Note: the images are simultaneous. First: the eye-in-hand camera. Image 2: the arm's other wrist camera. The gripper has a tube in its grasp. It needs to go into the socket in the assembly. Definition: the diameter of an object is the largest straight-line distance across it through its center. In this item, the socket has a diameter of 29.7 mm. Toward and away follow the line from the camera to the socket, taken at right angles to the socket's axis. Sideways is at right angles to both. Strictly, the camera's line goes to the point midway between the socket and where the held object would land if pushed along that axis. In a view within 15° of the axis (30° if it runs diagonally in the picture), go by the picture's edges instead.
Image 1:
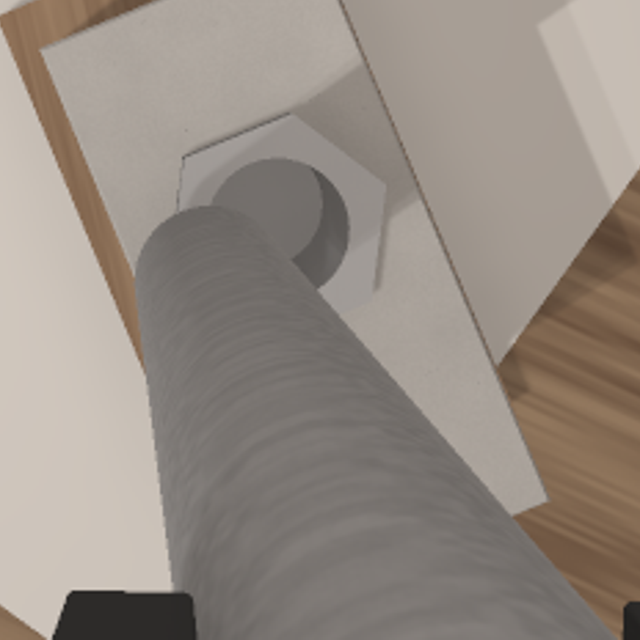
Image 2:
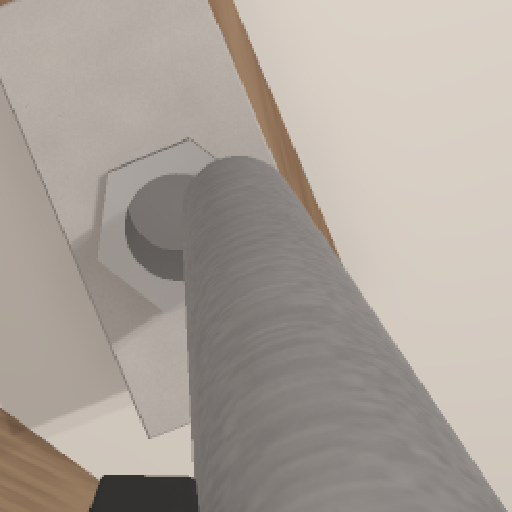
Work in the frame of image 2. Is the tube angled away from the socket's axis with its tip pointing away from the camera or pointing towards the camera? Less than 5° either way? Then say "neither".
neither
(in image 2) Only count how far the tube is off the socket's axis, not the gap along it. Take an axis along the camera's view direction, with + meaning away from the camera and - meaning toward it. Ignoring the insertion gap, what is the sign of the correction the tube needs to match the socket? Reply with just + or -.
+
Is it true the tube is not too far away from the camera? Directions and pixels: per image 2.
Yes
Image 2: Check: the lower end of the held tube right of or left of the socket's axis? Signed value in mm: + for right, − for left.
16
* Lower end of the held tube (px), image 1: [210, 281]
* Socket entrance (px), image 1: [277, 229]
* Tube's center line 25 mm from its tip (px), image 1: [229, 325]
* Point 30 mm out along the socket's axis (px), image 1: [310, 274]
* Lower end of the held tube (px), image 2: [238, 212]
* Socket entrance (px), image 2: [178, 227]
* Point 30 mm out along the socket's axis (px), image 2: [182, 269]
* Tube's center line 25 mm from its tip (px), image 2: [251, 250]
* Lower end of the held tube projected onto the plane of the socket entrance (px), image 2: [233, 200]
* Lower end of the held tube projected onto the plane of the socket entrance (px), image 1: [204, 265]
